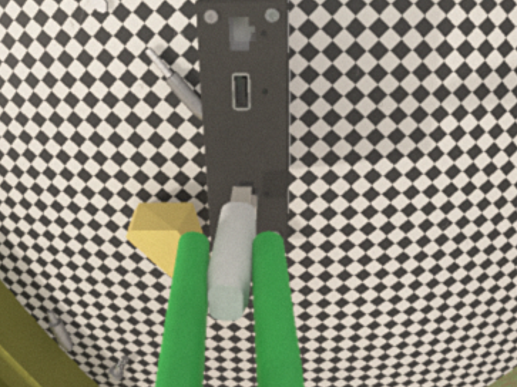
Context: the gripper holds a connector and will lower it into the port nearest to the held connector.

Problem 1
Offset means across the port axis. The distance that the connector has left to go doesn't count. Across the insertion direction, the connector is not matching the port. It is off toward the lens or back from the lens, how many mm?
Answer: Toward the lens, 2.7 mm.
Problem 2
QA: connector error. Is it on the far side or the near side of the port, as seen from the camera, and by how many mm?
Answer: Near side, 2.7 mm
